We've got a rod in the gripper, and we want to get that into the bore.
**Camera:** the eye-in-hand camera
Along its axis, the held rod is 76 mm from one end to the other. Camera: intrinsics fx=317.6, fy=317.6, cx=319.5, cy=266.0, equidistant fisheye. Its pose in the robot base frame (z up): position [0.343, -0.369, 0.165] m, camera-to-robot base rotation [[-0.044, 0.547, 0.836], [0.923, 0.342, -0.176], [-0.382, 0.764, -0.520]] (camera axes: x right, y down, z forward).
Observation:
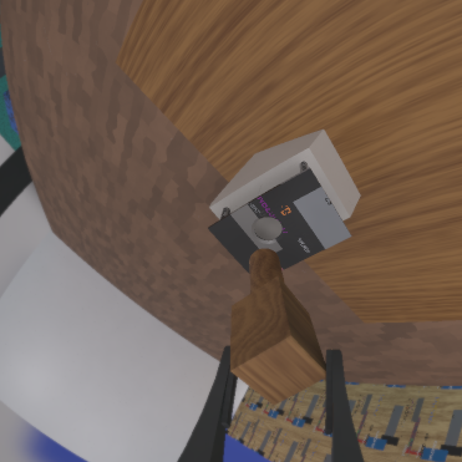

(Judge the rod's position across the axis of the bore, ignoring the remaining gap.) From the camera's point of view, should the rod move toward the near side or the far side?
Toward the far side.
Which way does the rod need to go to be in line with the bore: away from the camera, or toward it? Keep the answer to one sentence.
It needs to go away from the camera.
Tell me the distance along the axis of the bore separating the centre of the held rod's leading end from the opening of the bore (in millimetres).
32.0 mm
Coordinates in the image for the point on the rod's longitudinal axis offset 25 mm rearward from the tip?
(267, 286)
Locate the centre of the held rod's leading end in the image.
(264, 260)
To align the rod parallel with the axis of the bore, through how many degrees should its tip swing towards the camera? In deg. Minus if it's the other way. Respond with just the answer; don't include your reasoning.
12.7
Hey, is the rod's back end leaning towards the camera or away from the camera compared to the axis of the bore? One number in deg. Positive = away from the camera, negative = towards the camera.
-12.7
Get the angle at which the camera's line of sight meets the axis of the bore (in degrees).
33.1°
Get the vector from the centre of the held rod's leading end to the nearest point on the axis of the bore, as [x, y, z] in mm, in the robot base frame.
[2.8, 1.0, 0.4]
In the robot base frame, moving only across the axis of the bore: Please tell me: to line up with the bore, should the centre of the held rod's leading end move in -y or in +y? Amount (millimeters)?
+y, 1.0 mm
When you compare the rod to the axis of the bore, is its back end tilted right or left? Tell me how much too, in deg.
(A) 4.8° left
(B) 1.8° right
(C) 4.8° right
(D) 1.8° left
C
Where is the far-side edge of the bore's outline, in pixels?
(267, 241)
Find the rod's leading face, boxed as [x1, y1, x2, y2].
[252, 250, 275, 270]
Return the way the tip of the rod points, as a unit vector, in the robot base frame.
[0.48, -0.50, -0.72]
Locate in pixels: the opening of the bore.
(268, 230)
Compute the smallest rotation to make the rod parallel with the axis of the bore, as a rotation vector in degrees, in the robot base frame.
[6, 11, -4]
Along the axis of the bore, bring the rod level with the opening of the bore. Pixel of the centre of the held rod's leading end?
(266, 225)
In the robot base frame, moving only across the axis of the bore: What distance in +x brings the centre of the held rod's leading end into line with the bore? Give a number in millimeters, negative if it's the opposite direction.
2.8
